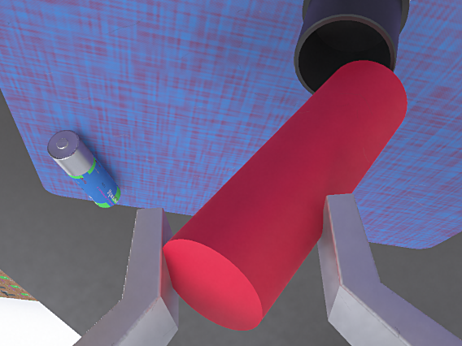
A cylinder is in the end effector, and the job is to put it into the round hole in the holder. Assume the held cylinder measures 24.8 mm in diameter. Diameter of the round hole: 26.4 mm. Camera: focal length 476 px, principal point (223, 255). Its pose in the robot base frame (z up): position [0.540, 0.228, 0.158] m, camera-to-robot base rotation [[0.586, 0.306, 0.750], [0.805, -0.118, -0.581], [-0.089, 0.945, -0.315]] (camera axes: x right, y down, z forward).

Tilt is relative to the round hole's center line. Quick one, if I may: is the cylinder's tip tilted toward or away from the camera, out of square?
Away
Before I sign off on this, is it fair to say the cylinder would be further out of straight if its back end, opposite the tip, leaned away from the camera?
No
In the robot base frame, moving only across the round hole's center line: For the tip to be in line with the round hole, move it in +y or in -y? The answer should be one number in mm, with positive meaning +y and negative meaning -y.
-3
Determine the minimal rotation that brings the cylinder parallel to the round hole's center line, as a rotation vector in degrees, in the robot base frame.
[-11, 16, -3]
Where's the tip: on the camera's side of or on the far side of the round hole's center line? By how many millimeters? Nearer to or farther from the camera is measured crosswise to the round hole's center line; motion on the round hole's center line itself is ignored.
8 mm to the far side
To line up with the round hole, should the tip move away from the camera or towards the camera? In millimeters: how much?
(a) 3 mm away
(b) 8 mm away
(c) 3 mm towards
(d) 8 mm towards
d
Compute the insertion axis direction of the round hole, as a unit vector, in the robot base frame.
[0.29, 0.00, -0.96]
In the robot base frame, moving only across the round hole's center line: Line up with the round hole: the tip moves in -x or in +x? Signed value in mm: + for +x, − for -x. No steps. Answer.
-11
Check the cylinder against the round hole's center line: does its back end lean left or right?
Left
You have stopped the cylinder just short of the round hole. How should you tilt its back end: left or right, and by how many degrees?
Right, 18°
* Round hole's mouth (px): (343, 63)
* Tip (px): (364, 102)
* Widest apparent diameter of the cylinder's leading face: 84 px
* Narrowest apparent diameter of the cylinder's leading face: 76 px
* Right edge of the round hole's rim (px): (389, 68)
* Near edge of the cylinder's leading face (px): (375, 62)
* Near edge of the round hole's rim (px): (349, 20)
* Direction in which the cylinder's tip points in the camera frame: [0.55, -0.64, 0.55]
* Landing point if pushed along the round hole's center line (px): (366, 89)
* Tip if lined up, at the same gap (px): (340, 75)
